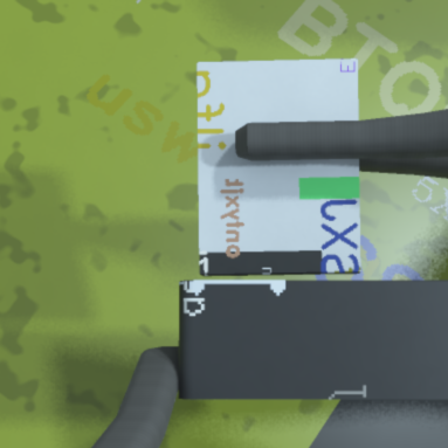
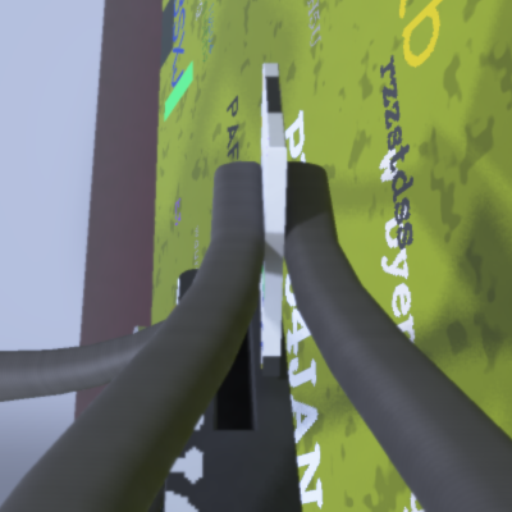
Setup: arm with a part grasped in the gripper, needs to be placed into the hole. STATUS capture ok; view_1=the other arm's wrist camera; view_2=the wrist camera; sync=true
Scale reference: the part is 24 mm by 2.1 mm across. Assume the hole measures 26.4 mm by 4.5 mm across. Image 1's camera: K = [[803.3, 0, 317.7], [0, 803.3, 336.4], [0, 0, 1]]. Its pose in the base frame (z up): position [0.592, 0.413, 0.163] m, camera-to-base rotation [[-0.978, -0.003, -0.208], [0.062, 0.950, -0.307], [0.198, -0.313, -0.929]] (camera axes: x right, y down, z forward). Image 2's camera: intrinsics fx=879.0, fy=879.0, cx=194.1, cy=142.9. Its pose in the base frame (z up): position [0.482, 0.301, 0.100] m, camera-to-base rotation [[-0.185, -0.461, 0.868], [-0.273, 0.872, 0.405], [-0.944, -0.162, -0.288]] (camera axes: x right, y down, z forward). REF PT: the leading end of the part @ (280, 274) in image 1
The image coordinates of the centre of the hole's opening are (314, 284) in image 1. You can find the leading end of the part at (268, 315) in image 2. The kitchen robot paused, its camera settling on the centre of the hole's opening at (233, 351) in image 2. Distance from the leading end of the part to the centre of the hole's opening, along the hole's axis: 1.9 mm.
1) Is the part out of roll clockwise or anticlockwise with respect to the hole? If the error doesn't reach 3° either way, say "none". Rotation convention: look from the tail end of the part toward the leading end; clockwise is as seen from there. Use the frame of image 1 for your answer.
none
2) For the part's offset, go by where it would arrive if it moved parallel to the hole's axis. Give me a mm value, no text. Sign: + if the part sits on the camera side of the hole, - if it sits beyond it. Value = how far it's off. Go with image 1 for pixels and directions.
-4.9
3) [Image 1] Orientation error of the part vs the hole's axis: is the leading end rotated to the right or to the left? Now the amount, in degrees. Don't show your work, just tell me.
0.8° right
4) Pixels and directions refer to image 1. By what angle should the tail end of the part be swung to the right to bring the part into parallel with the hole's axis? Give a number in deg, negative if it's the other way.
0.8
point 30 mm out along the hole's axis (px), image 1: (314, 77)
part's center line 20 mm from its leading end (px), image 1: (278, 141)
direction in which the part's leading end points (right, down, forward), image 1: [0.01, 1.00, -0.02]
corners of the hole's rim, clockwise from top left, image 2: (216, 289), (247, 289), (254, 428), (216, 427)
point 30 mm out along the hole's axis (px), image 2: (233, 152)
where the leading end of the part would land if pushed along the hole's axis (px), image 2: (268, 326)
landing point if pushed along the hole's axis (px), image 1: (280, 287)
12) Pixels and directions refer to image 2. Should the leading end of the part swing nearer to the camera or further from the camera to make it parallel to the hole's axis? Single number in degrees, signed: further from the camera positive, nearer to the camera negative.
0.8
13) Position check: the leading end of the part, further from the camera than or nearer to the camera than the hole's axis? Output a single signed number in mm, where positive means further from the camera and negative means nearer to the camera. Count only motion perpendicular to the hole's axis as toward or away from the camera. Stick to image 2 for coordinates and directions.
5.3
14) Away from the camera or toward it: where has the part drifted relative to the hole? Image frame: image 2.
Away from it
